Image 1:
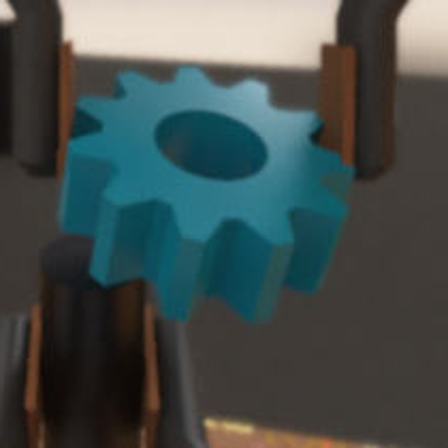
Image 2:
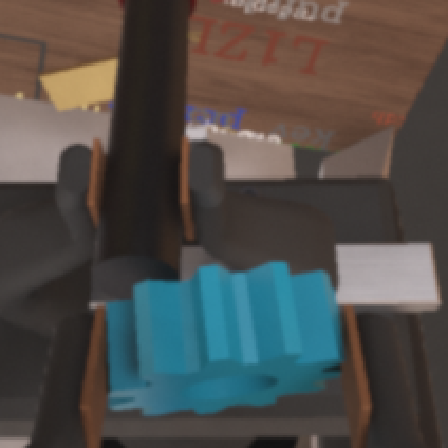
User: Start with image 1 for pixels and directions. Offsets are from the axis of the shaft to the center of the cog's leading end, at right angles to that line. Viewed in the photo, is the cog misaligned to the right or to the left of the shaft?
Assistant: Right

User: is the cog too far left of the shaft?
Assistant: no

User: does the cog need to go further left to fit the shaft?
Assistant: yes

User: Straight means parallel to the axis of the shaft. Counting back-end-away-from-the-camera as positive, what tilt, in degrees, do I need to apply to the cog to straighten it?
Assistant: 11.6 degrees

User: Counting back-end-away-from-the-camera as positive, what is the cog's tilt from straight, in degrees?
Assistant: -11.6 degrees

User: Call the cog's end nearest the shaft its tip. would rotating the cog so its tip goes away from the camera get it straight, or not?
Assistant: no

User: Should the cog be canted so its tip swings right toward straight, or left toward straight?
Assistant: Right

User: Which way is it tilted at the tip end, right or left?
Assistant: left

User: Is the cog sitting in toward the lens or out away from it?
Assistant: out

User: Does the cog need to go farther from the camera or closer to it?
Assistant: Closer to the camera, by 2.3 mm.

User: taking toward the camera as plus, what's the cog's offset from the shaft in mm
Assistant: -2.3 mm
